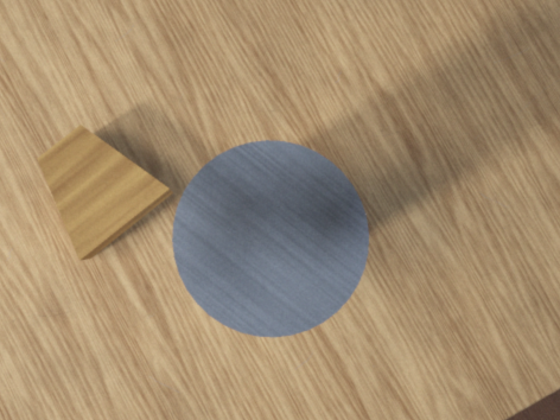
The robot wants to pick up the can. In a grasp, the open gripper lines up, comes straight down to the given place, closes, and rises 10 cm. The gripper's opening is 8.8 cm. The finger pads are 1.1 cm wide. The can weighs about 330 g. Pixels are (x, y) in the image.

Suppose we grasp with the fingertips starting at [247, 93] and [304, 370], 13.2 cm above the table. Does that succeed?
No
